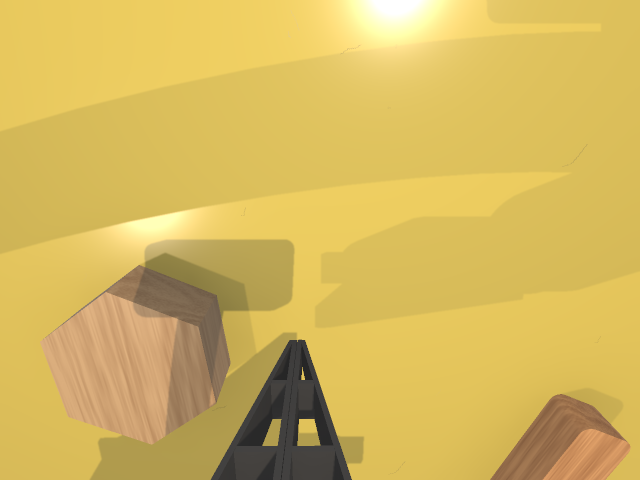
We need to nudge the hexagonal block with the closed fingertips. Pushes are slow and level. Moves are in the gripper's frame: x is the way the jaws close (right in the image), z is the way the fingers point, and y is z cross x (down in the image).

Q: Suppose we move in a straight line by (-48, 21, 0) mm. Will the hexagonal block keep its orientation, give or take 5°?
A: No.

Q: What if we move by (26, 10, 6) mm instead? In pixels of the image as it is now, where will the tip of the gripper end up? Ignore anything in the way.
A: (356, 361)

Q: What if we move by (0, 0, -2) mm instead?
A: (297, 353)

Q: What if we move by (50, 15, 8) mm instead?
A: (406, 367)

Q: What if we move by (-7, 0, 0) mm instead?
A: (281, 351)
